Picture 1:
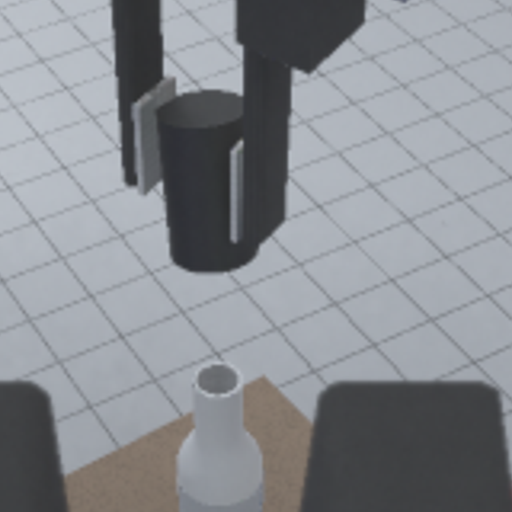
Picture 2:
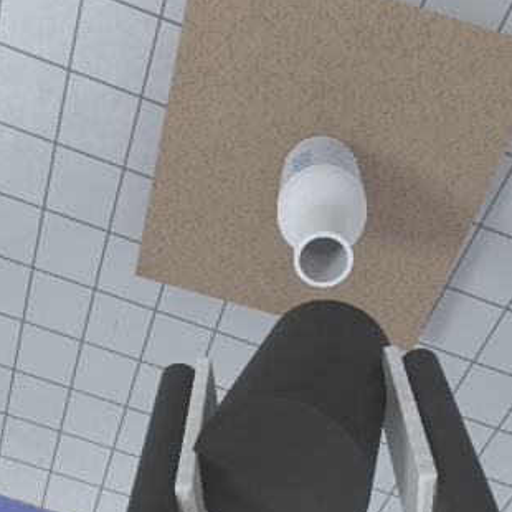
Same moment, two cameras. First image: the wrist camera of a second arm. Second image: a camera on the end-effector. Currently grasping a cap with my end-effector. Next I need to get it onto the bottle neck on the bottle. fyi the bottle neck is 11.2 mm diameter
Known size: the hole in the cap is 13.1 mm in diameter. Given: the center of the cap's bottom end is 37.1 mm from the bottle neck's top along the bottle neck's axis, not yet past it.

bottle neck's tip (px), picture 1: x=217, y=379
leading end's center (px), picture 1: x=214, y=252
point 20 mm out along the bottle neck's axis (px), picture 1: x=216, y=313
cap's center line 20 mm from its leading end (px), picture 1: x=206, y=162
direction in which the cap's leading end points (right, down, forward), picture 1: [0.08, 0.83, 0.55]
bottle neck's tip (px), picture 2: x=323, y=260
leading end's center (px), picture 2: x=327, y=360
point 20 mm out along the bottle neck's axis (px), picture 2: x=325, y=306
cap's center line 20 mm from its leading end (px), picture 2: x=300, y=427
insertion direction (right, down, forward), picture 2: [0.09, -0.51, 0.86]
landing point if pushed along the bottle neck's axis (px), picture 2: x=323, y=261
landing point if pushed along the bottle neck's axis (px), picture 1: x=217, y=380
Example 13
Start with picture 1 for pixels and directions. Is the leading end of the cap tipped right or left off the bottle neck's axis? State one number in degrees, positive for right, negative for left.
3
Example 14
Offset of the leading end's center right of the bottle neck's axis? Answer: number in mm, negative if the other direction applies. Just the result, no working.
0.0
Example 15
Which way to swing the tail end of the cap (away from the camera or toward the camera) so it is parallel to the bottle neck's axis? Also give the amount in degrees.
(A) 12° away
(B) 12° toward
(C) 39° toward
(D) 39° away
B
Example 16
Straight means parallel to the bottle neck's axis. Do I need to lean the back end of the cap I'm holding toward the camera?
Yes.
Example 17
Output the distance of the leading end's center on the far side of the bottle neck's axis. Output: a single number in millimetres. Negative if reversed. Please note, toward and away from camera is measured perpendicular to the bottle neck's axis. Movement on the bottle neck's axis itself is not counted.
-0.2
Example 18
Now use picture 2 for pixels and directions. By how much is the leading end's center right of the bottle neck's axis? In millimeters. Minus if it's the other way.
0.1
